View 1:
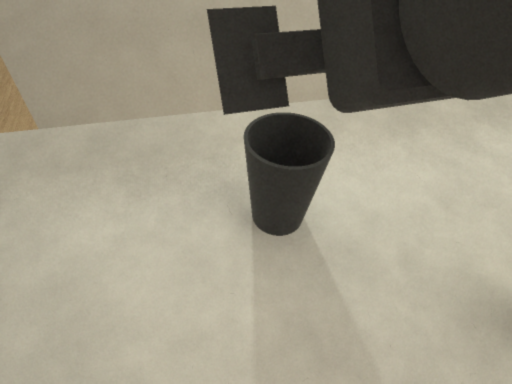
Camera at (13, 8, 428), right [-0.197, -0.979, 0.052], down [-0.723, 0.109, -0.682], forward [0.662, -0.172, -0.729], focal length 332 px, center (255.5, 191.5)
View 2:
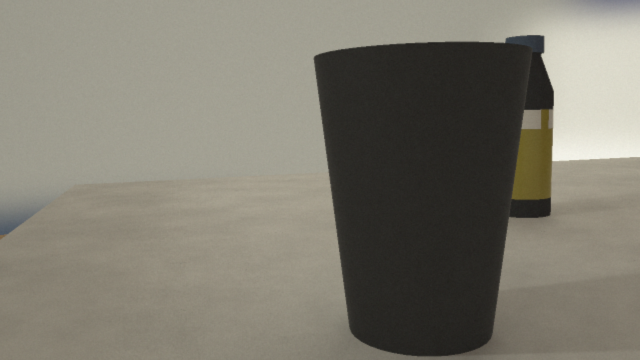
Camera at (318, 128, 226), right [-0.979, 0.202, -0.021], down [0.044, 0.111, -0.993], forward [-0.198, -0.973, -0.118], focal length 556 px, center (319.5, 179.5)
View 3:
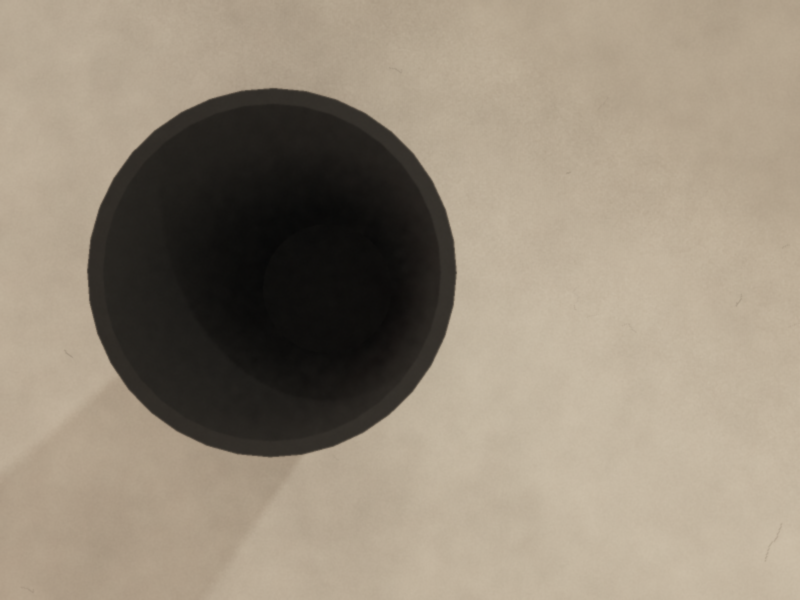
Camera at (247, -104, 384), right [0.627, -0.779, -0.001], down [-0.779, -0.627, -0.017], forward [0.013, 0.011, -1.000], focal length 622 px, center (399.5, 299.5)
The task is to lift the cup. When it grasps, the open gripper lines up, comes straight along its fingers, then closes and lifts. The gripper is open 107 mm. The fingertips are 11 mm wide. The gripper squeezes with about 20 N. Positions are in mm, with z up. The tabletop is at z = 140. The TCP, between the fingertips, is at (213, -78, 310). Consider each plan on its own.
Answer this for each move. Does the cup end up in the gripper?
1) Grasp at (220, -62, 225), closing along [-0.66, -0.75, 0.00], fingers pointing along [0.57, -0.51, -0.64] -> No.
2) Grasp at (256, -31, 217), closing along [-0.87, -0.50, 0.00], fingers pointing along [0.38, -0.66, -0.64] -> No.
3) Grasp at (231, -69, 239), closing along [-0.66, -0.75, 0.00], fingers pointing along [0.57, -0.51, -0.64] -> Yes.
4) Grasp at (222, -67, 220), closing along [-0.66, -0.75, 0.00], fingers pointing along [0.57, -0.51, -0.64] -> Yes.
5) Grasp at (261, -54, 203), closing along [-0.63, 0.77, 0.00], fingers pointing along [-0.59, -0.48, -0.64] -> No.
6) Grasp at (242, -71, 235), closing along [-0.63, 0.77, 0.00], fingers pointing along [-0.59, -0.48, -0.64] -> Yes.
